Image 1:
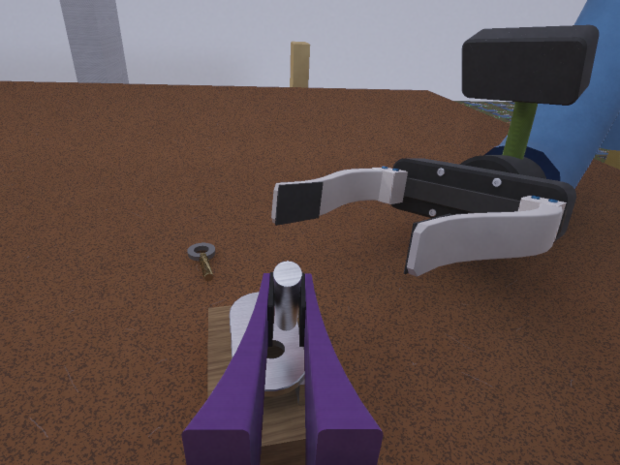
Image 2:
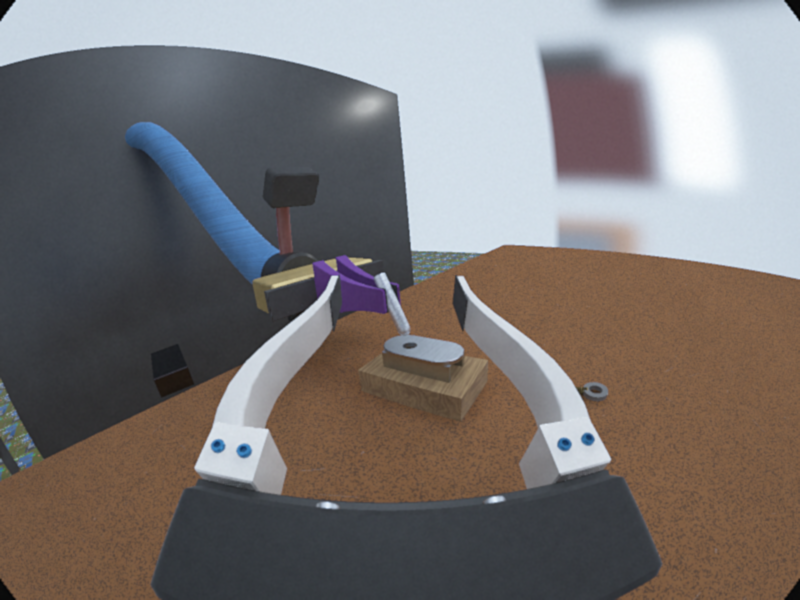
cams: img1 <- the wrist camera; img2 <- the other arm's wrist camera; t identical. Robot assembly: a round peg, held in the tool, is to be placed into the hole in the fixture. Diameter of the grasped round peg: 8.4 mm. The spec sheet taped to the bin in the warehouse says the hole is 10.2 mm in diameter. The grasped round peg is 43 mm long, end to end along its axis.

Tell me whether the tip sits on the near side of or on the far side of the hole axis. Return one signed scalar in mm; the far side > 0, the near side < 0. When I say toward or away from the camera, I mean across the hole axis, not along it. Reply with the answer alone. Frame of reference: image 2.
-6.0

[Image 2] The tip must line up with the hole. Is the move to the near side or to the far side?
far side

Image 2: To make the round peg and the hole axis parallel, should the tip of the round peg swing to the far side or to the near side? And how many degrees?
far side, 21°

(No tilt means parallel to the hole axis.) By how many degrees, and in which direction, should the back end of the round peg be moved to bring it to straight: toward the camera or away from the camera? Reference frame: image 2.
21°, toward the camera

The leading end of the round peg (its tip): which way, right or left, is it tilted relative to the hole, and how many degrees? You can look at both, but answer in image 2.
Right, 20°

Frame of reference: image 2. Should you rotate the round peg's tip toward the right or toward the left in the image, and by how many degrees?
Toward the left, 20°
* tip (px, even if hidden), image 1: (286, 323)
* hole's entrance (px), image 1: (272, 349)
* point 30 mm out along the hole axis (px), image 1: (272, 287)
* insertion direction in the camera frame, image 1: [-0.05, 0.88, 0.48]
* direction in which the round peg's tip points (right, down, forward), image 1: [-0.06, 0.54, 0.84]
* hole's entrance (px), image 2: (409, 345)
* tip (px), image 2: (406, 335)
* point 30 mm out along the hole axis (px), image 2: (406, 304)
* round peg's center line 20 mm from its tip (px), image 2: (393, 307)
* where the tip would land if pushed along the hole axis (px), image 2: (407, 349)
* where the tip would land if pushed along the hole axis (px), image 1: (285, 343)
